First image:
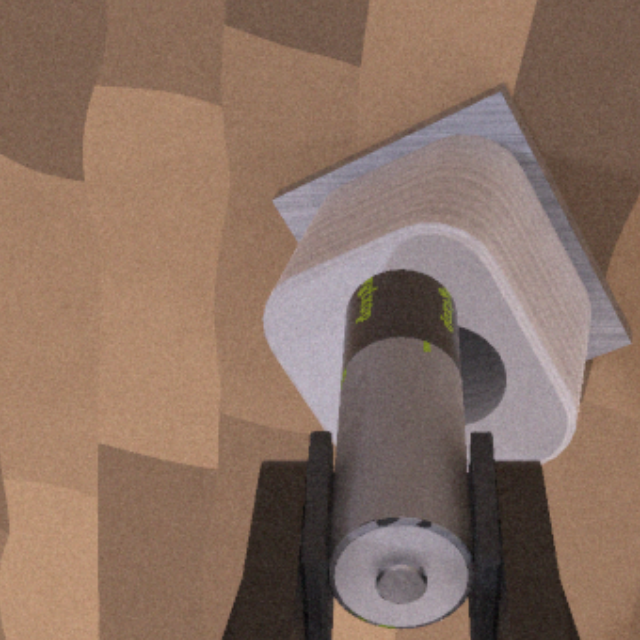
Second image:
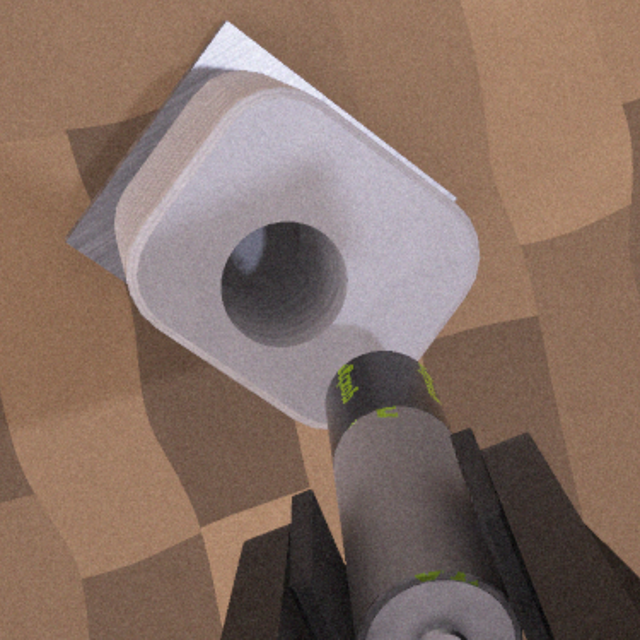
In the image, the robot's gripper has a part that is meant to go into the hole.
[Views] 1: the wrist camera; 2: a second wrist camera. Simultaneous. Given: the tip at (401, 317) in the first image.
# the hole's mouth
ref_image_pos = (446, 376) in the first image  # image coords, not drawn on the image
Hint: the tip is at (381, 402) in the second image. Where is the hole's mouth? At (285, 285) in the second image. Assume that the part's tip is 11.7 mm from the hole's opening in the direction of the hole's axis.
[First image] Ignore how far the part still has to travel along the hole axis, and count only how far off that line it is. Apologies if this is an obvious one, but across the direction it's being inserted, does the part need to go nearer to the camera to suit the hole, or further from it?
further
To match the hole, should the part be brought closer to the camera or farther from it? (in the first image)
Farther
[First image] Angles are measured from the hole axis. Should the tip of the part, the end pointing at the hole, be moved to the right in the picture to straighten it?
Yes
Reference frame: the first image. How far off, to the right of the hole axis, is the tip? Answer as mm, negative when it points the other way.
-8.3
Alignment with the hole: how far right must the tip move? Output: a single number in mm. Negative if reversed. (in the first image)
8.3
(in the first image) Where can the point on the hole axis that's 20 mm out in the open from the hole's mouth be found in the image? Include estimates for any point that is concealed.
(422, 458)
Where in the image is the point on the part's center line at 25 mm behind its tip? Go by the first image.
(401, 429)
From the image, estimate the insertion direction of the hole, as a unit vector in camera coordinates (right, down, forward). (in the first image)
[0.17, -0.56, 0.81]
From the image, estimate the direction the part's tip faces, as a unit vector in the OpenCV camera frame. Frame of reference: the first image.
[-0.01, -0.57, 0.82]
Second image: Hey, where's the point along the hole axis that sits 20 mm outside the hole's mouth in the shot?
(318, 327)
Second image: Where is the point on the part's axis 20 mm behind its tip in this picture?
(399, 478)
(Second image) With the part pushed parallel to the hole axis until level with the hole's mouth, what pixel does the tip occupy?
(358, 372)
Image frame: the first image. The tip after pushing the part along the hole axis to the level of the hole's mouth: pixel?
(417, 275)
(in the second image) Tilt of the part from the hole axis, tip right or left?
Right
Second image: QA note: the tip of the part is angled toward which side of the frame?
Right
